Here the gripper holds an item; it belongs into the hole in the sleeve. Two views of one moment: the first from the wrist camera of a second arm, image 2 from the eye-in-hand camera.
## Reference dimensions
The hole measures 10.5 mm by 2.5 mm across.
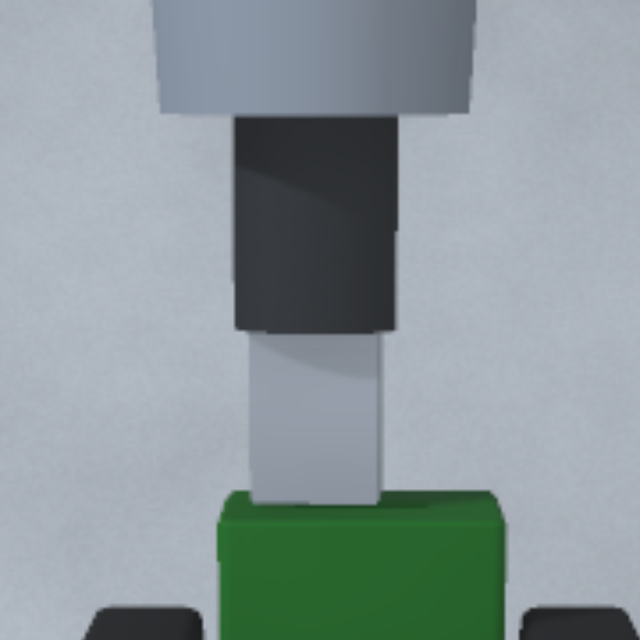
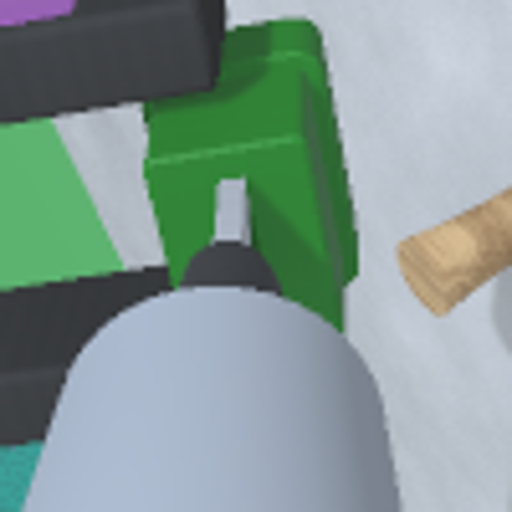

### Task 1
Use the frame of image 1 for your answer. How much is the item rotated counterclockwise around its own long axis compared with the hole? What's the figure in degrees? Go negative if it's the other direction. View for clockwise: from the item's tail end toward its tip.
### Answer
-7
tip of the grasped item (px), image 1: (315, 501)
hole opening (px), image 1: (361, 505)
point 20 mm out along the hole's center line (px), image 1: (361, 251)
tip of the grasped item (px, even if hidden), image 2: (237, 229)
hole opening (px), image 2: (248, 263)
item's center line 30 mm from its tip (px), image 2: (222, 432)
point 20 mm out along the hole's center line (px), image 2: (240, 392)
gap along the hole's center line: 0.3 mm
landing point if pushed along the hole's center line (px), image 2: (237, 227)
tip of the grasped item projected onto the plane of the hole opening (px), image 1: (315, 505)
